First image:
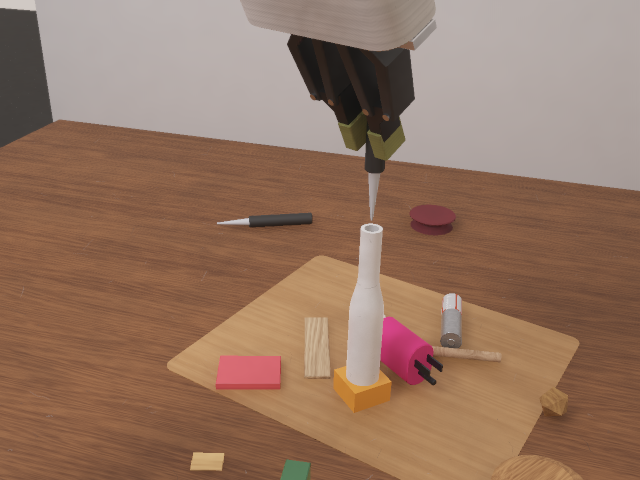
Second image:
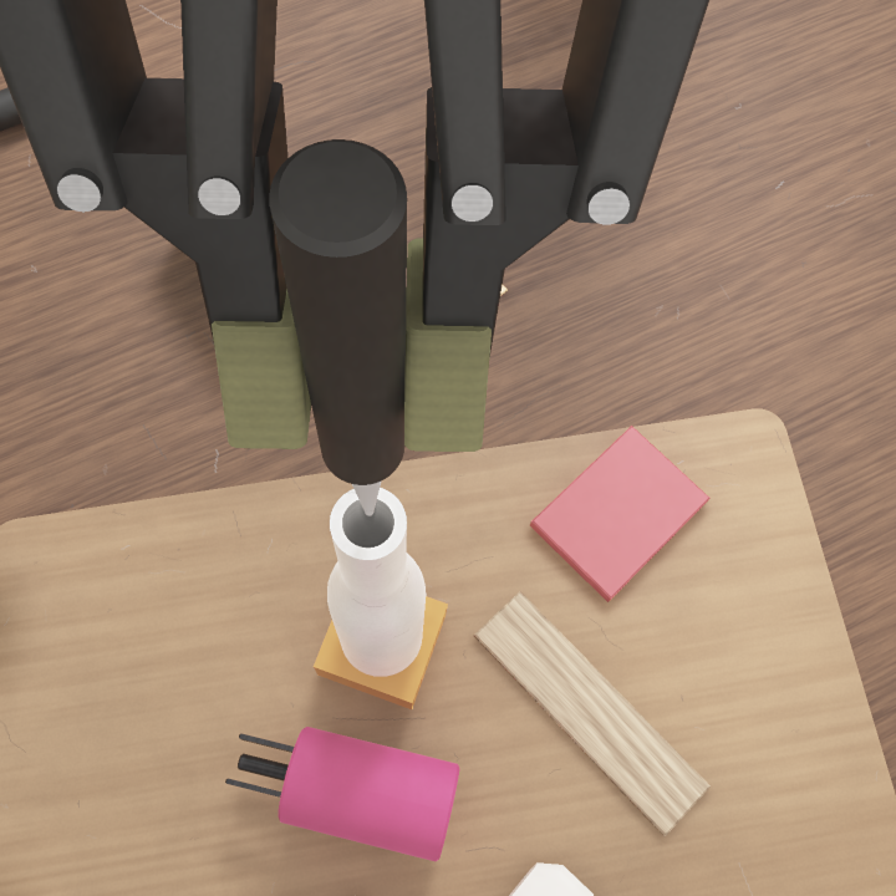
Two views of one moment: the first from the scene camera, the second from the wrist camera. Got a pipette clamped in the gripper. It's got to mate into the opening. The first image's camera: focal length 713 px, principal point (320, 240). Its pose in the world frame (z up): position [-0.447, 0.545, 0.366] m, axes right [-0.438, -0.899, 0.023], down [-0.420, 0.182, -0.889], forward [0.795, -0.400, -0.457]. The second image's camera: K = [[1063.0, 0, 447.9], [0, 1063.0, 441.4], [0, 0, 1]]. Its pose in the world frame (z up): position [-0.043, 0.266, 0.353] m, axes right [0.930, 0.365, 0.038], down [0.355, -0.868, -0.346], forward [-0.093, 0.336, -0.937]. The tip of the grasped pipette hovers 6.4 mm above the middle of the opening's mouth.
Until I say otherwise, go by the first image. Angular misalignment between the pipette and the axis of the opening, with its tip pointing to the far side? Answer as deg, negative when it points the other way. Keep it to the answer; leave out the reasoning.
0
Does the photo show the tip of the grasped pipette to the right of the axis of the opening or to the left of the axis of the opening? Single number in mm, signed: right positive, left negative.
-0.5
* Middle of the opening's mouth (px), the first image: (371, 228)
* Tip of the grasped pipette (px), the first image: (371, 219)
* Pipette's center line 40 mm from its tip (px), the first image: (374, 164)
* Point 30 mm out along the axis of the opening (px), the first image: (374, 187)
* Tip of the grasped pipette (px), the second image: (369, 511)
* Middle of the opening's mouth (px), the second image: (368, 522)
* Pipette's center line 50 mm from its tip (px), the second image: (359, 414)
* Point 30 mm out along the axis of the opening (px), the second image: (362, 474)
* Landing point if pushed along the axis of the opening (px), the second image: (370, 521)
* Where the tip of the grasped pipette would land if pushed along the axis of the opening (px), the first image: (371, 228)
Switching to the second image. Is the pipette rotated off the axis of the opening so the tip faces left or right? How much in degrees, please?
0°
